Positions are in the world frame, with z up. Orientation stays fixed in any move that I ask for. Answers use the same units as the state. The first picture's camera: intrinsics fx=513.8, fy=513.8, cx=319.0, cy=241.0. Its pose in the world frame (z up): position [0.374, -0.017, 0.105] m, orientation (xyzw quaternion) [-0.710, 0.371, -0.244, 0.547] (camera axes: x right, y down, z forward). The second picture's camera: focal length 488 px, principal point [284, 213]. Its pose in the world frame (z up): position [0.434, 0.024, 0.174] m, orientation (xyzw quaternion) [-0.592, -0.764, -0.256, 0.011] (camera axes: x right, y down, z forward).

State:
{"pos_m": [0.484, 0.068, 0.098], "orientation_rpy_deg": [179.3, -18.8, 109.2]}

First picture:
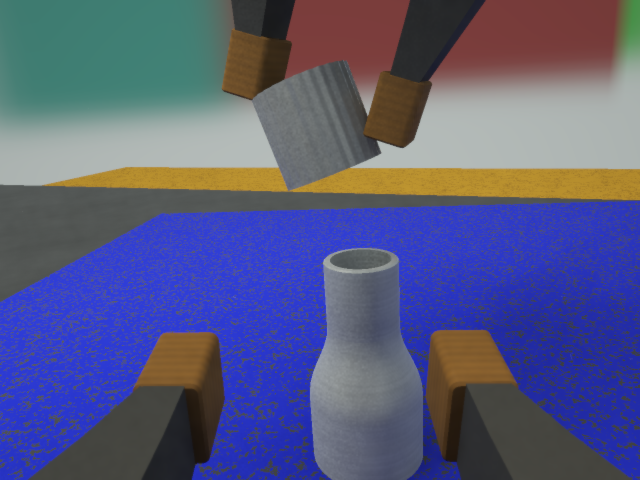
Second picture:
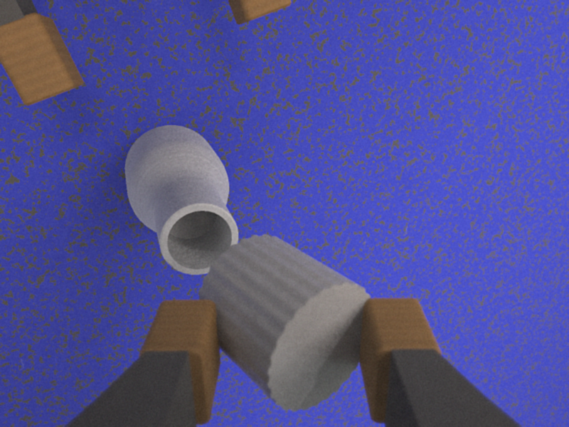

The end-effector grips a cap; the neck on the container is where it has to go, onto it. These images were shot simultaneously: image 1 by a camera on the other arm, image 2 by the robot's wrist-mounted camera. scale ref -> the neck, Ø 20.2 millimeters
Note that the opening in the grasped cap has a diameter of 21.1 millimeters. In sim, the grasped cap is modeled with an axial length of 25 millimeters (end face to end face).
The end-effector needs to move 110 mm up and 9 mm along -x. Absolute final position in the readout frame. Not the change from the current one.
[0.475, 0.068, 0.208]
